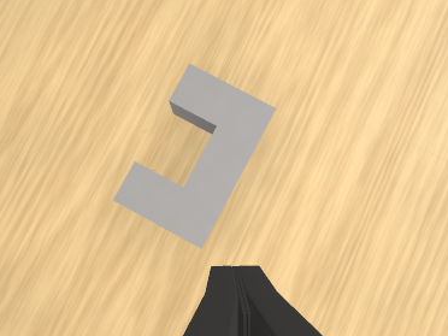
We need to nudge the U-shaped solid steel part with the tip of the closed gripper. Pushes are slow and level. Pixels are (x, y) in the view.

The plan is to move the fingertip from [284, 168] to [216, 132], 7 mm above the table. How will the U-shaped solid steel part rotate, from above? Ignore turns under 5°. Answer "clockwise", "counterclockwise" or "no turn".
counterclockwise
